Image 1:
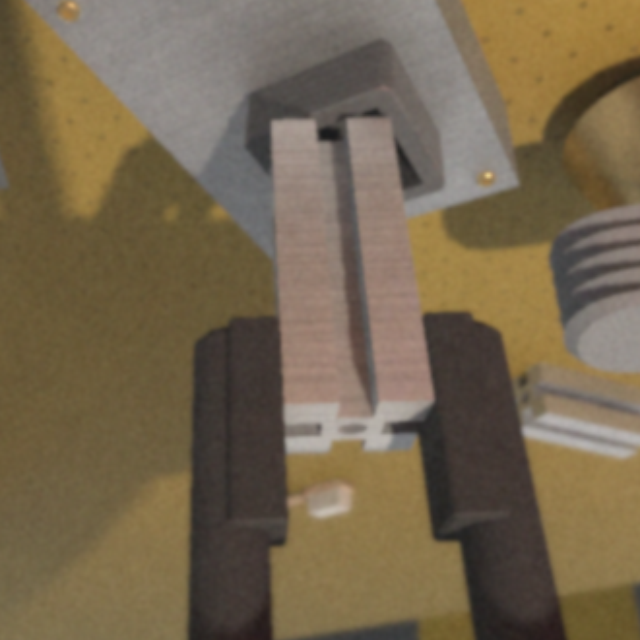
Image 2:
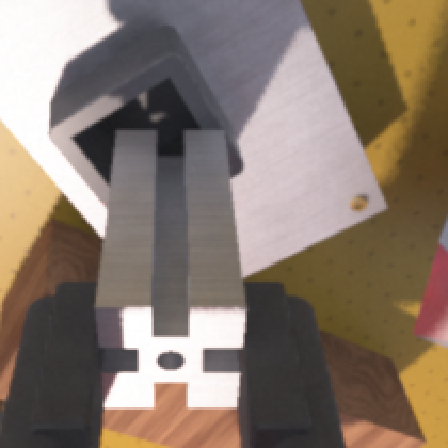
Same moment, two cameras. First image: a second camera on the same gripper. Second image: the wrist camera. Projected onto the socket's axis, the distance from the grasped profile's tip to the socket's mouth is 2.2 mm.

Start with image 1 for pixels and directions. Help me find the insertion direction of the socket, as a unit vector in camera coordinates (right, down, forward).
[0.06, -0.83, 0.56]

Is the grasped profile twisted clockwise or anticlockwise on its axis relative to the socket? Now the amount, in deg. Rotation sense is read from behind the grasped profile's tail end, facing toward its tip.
Clockwise, 30.4 degrees

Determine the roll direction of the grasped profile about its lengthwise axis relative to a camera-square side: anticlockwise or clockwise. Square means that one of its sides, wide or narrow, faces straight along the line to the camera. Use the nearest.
Clockwise

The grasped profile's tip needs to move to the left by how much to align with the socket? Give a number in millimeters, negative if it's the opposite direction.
-3.6

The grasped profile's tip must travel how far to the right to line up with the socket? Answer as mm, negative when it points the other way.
3.6

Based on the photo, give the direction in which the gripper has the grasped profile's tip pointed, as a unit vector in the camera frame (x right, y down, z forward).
[-0.03, -0.86, 0.52]

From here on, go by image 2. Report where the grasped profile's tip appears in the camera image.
[170, 177]

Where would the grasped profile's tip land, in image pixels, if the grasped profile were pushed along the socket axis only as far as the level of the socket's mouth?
[169, 171]

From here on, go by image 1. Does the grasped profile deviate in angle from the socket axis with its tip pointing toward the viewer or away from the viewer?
Toward

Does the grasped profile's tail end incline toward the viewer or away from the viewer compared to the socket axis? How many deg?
Away, 3.0 degrees

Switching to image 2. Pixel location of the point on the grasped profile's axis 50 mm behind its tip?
[170, 357]

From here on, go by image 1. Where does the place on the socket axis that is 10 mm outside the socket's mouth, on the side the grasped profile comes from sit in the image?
[346, 208]

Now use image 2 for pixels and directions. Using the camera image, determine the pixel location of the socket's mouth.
[149, 152]

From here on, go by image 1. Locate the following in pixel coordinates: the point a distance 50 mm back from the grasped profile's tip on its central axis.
[351, 424]

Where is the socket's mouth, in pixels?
[346, 166]

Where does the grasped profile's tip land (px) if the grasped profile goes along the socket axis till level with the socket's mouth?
[327, 148]

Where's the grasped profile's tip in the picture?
[326, 158]

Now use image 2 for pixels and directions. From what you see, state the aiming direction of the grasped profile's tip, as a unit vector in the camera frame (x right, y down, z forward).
[0.00, -0.69, 0.73]

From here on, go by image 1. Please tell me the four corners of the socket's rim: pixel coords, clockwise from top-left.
[266, 148], [377, 107], [423, 183], [321, 216]

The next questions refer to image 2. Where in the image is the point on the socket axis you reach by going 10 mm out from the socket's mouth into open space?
[152, 181]

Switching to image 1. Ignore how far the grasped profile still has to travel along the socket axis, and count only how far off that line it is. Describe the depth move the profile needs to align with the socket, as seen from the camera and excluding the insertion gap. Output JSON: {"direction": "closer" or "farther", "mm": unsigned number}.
{"direction": "farther", "mm": 4.7}

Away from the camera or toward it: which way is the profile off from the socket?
toward

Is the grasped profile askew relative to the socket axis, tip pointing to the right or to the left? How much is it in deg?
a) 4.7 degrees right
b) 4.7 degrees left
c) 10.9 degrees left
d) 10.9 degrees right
b

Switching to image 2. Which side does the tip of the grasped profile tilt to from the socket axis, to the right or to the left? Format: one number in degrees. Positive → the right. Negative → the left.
4.6
